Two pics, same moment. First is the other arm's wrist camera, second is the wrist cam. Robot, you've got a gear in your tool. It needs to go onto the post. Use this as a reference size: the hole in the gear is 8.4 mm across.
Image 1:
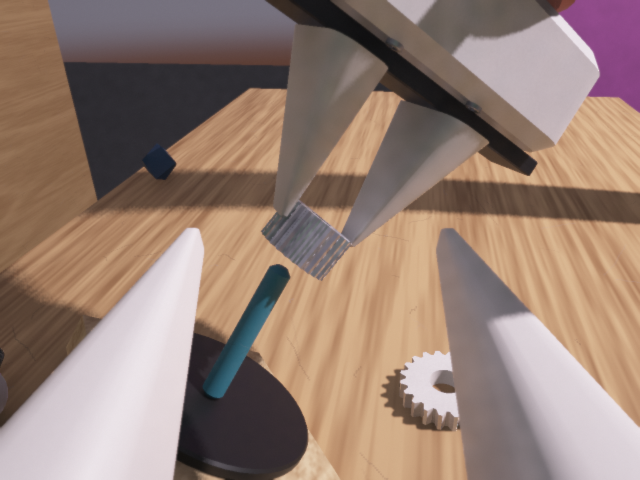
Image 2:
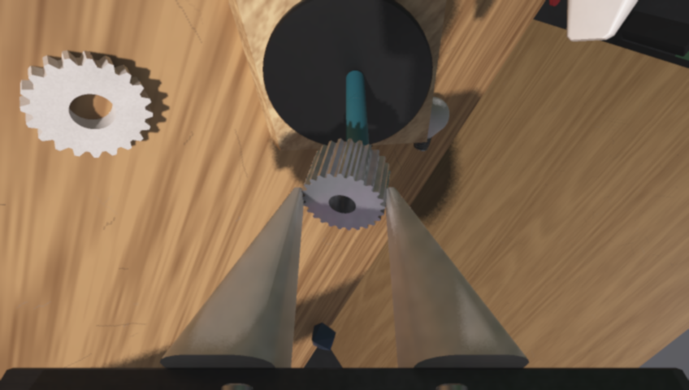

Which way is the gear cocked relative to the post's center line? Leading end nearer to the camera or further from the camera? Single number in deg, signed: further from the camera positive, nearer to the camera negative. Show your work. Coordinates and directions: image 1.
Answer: Leading end at (291, 255)
10 mm back along its center line: (311, 231)
If it were straight, that would be at (306, 229)
The difference has a component of 0.5 px further from the camera
At about 0.49 px/mm, that's 0.5 / 0.49 = 1.0 mm
Its rear end leans asin(1.0 / 10) = 6° that way, so its leading end points nearer to the camera
So: -6

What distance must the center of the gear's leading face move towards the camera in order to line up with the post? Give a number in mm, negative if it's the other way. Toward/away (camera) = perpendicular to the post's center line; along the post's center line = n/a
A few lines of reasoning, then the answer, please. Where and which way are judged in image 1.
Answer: Image 1: leading end at (291, 255), post at (282, 267)
Image 2: leading end at (351, 169), post at (358, 155)
Let g be the gap along the axis, d the offset away from image 1's camera, and s the offset to the right in image 1
s ≈ 0.7 mm
In image 1 it looks 4.7 mm out along the axis: 0.97 g + 0.24 d = 4.7
In image 2 it looks -2.4 mm across the axis (right is positive): -0.57 d - 0.82 s = -2.4
Solving: g = 4.1 mm, d = 3.2 mm
So: +3.2

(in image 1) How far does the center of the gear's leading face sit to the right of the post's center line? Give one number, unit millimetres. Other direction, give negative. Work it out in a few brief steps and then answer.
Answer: Leading end at (291, 255), post at (282, 267)
Gap along the axis ≈ 4.0 mm
Pushed straight on, it lands at (285, 266)
Its miss has a component of 2.2 px to the right
Scale that way ≈ 3.1 px/mm
Offset = 2.2 / 3.1 = 0.7 mm
So: +0.7
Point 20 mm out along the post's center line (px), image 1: (313, 213)
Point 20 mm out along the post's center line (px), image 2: (360, 201)
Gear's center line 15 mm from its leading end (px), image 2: (342, 203)
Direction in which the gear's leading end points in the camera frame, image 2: [0.19, -0.73, 0.65]
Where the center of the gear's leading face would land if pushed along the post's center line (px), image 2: (351, 161)
